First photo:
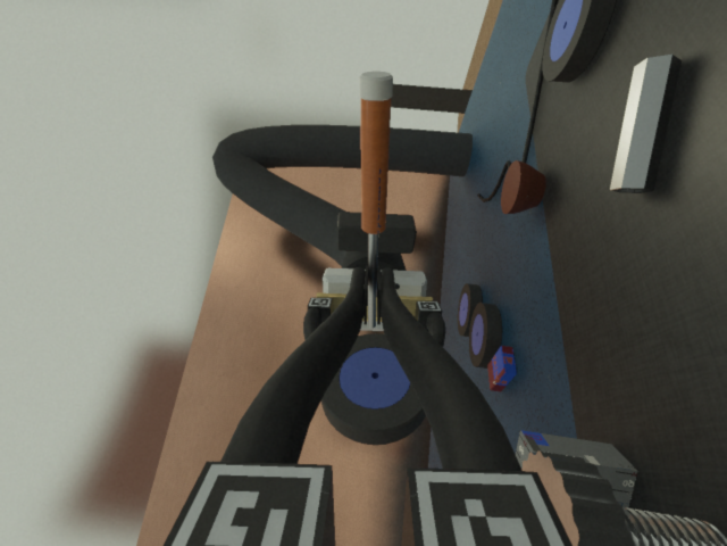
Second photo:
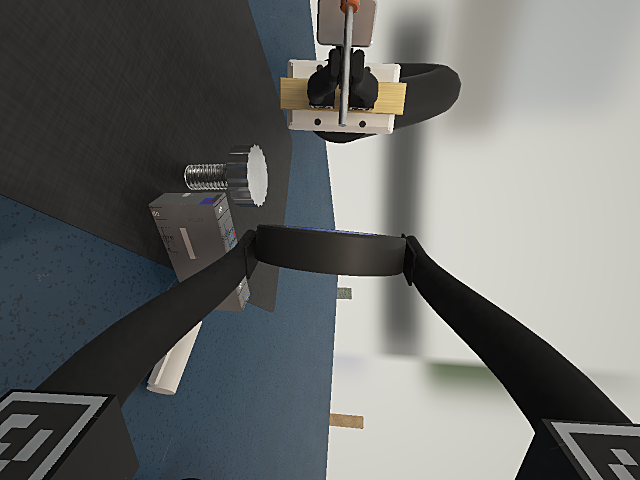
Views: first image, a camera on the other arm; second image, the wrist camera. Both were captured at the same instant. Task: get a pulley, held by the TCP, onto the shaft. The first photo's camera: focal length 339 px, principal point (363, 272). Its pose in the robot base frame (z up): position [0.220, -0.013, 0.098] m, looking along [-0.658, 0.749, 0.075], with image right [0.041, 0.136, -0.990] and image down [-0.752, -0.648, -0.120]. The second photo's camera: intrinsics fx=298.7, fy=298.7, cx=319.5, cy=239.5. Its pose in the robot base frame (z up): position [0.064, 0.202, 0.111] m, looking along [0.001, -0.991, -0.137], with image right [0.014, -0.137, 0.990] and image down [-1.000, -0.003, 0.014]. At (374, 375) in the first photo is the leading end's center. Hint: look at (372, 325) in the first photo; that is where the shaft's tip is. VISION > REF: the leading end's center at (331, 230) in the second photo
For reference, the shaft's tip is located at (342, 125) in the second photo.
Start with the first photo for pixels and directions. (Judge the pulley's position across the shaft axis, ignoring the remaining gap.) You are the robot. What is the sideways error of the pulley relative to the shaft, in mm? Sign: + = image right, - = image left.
+1.8 mm

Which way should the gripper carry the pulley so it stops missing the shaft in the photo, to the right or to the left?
It should carry it to the left.

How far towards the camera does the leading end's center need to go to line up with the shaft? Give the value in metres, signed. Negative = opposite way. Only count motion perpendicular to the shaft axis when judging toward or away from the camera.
+0.0038

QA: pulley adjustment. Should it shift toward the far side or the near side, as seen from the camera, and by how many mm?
Near side, 3.8 mm

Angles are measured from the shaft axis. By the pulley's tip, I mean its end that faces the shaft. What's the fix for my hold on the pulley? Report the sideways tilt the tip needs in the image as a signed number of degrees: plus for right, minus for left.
2.1°

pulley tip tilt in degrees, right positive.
-2.1

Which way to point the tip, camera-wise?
Toward the camera.

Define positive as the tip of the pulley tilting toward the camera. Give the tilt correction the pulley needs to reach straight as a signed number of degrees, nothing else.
2.8
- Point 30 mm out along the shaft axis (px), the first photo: (371, 366)
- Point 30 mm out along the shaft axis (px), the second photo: (337, 198)
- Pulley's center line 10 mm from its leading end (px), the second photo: (328, 255)
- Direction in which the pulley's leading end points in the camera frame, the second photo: [0.10, -0.99, -0.06]
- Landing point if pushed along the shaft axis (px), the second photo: (338, 121)
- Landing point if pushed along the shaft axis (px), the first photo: (376, 318)
